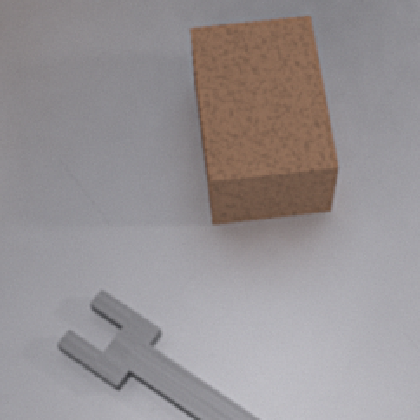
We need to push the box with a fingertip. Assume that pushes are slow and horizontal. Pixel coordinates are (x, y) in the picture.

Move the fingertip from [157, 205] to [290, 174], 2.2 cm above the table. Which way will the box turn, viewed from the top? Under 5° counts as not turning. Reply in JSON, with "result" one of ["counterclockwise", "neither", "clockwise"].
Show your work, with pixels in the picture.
In the picture, it goes mostly right.
The center of mass is at [261, 120]. Projected to the push's height, it's at [261, 126].
The push's line passes below the center of mass.
Pushing right, below the center of mass, turns it counterclockwise.
Answer: {"result": "counterclockwise"}
